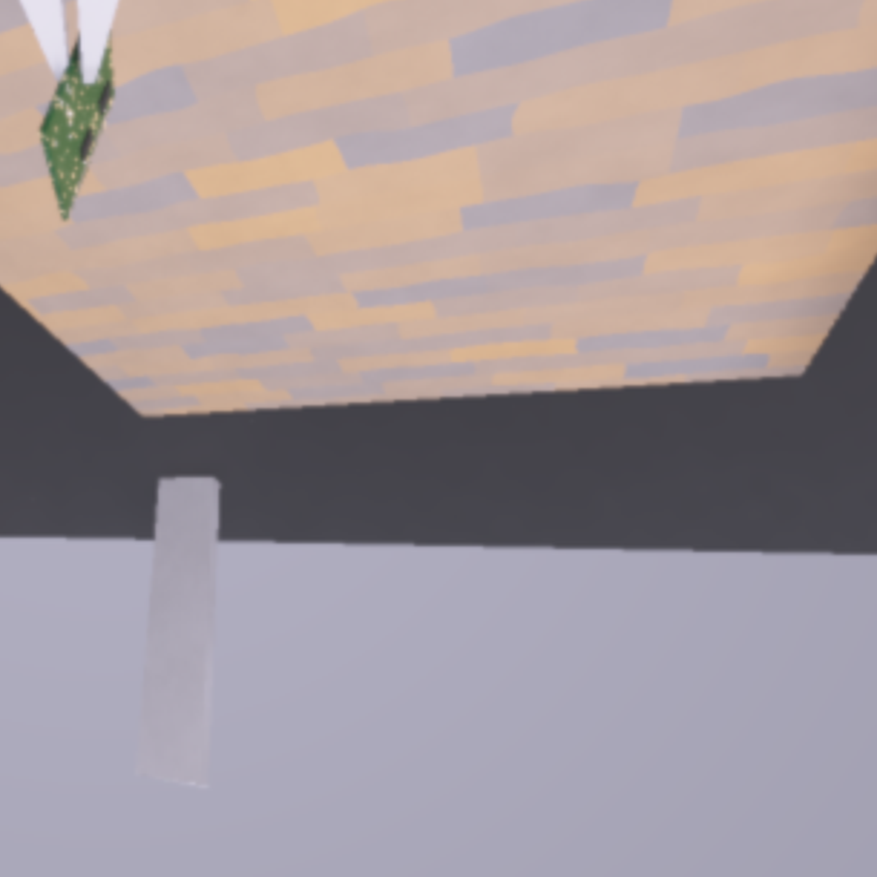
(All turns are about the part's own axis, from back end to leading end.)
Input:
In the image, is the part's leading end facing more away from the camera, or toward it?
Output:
away
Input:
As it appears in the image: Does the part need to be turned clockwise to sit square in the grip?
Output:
no
